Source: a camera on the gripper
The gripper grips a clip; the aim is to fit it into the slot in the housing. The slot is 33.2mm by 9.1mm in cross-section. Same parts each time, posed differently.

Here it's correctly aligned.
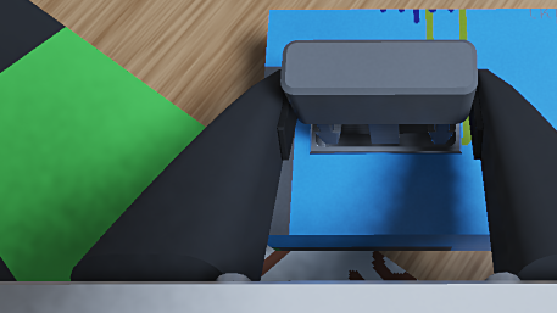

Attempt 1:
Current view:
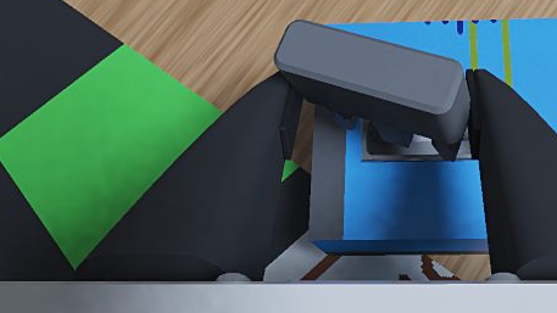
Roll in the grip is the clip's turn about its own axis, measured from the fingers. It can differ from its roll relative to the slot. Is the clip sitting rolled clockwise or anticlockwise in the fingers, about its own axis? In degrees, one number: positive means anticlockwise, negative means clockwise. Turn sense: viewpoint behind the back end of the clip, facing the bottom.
-20
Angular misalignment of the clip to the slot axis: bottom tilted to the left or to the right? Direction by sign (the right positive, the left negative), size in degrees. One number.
7
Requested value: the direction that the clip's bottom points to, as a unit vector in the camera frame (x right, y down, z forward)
[0.17, 0.37, 0.91]

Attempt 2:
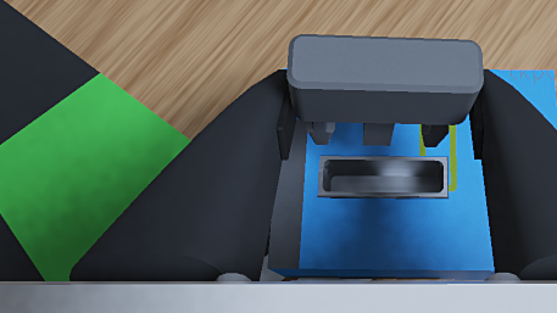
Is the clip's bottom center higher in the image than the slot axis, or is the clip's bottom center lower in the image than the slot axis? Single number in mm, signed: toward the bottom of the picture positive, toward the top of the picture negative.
-4.5
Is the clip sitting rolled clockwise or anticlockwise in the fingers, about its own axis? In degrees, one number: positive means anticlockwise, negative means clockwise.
0
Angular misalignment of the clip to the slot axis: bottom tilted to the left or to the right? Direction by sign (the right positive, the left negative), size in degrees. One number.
-5
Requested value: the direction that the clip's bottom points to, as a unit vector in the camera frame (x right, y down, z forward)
[-0.08, 0.38, 0.92]

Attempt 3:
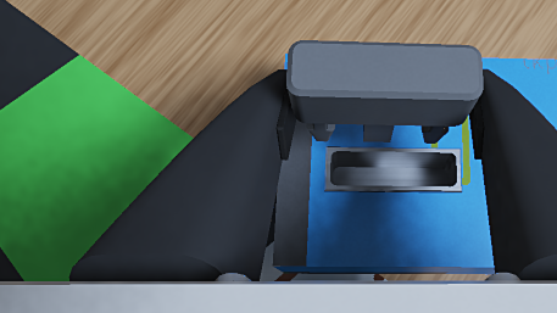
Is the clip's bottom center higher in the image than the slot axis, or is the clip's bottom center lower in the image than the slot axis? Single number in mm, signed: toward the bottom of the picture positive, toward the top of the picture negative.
-6.2
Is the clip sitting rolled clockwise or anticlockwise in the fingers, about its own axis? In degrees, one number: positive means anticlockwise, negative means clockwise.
0
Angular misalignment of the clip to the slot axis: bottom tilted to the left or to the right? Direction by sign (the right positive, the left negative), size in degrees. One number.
-1
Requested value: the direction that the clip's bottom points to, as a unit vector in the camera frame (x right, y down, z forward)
[-0.08, 0.33, 0.94]

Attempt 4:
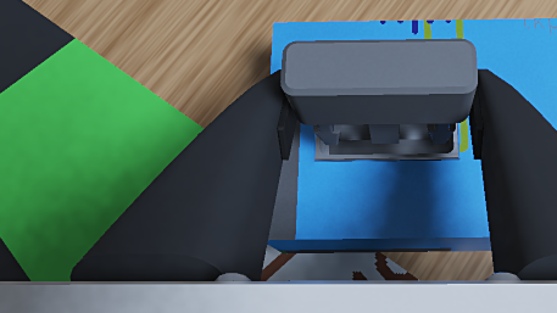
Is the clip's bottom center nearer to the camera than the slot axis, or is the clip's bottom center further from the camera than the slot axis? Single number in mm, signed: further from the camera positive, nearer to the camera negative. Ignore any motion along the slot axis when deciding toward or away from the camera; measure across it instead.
-0.1
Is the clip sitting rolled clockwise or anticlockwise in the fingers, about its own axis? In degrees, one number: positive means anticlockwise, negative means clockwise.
1
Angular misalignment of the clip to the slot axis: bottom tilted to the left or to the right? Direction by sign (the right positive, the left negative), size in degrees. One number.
0
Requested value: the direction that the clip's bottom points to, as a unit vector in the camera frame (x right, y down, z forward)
[0.01, 0.35, 0.94]

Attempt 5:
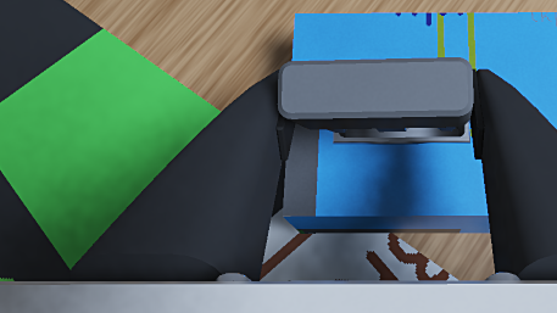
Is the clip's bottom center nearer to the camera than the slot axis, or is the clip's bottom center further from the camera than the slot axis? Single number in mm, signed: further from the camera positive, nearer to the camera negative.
-3.5
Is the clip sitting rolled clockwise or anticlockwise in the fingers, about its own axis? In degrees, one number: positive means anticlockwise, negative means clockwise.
0
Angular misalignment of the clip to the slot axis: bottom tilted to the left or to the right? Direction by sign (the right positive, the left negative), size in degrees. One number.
4
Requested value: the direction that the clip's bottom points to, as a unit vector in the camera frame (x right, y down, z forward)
[0.07, 0.18, 0.98]

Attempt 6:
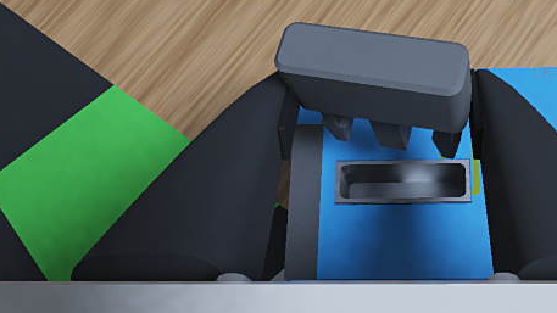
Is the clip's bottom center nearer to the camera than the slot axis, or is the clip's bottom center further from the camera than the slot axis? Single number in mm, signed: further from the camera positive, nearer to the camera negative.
5.7
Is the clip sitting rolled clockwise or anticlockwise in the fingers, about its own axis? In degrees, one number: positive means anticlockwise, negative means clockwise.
-12
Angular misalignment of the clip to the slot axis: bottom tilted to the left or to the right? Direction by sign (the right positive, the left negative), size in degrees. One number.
4
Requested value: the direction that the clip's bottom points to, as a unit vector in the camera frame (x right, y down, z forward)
[0.12, 0.43, 0.89]
